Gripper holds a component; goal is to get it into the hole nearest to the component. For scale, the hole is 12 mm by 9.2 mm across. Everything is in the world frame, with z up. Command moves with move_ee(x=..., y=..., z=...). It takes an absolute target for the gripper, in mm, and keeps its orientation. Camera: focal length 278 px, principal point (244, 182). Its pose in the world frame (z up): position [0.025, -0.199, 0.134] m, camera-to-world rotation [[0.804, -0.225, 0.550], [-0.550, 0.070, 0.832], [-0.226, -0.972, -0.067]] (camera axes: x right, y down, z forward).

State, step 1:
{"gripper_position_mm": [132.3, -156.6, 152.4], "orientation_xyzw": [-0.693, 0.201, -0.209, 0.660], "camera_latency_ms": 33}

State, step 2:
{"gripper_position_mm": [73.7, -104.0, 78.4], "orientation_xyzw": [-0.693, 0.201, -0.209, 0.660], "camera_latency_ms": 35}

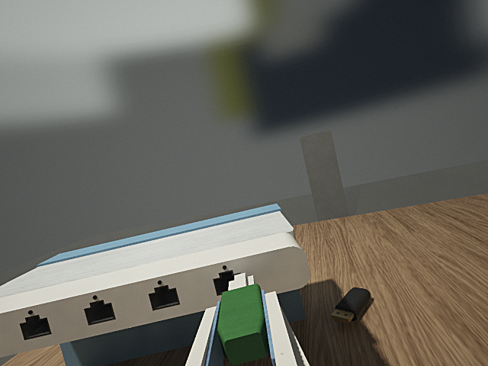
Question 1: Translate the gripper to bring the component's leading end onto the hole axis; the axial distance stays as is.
move_ee(x=68.1, y=-100.3, z=79.2)
